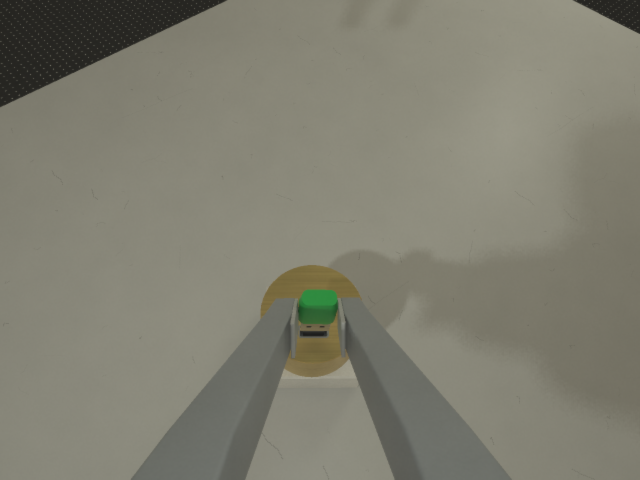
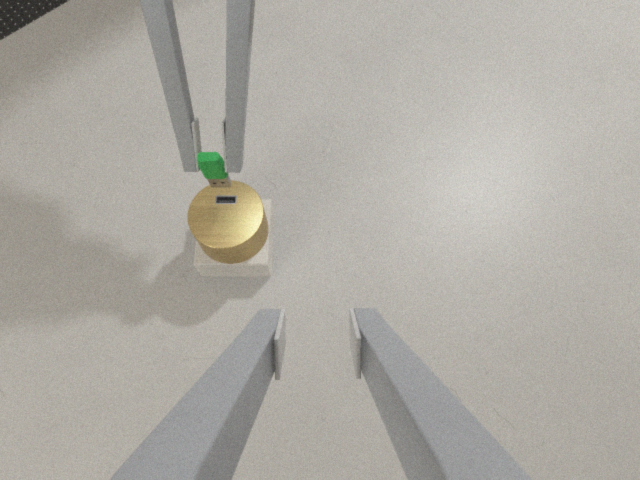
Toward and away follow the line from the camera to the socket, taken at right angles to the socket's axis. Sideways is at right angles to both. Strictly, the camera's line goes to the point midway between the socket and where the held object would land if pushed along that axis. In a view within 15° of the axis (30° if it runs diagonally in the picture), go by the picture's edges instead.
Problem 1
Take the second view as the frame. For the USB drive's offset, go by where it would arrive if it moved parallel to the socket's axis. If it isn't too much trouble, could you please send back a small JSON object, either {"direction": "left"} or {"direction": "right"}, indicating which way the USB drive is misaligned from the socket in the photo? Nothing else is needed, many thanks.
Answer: {"direction": "right"}
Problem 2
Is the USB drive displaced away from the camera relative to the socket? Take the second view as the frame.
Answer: Yes
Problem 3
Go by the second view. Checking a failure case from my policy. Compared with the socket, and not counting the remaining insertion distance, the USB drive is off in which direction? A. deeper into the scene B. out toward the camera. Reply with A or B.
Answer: A
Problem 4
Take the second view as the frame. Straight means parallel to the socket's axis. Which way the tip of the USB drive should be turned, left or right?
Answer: It should be turned to the left.
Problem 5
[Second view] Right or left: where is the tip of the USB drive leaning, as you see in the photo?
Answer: right
